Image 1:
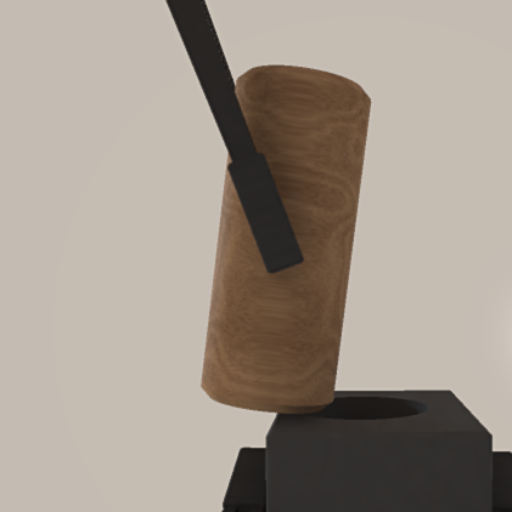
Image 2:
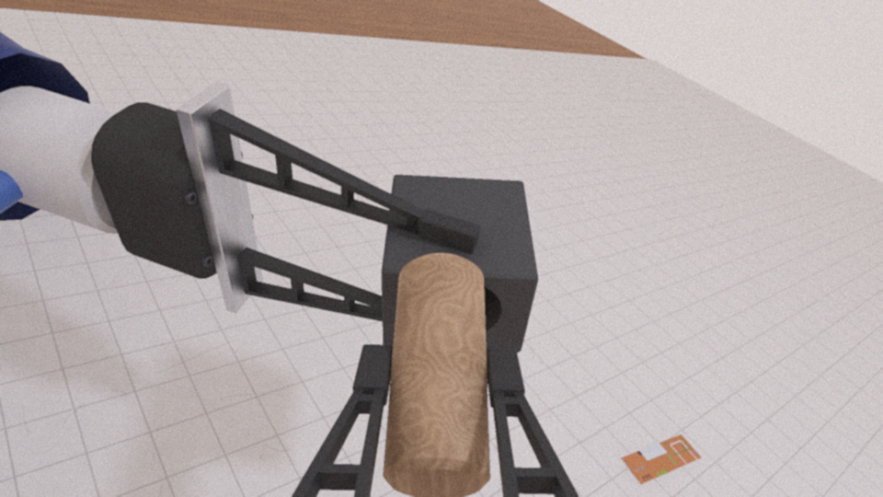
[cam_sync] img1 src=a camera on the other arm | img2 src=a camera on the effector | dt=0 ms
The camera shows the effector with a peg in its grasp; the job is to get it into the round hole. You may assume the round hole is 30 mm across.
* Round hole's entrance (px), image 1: (361, 407)
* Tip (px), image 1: (266, 401)
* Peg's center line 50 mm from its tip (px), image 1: (295, 166)
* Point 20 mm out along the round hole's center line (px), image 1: (360, 318)
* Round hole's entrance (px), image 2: (460, 310)
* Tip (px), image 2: (441, 276)
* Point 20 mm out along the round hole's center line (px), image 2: (461, 356)
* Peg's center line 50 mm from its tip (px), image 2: (437, 420)
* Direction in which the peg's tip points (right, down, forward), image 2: [0.02, -0.77, 0.64]
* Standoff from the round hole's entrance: 0.28 cm
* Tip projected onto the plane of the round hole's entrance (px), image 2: (441, 270)
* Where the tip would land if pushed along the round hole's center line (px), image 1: (266, 414)
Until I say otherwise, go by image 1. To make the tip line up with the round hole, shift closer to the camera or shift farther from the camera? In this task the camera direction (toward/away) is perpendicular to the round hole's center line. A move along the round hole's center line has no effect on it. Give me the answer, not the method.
Farther
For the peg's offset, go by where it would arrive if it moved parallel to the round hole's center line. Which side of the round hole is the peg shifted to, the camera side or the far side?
The camera side, 7.1 mm.
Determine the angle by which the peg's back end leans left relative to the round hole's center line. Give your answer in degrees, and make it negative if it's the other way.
-8
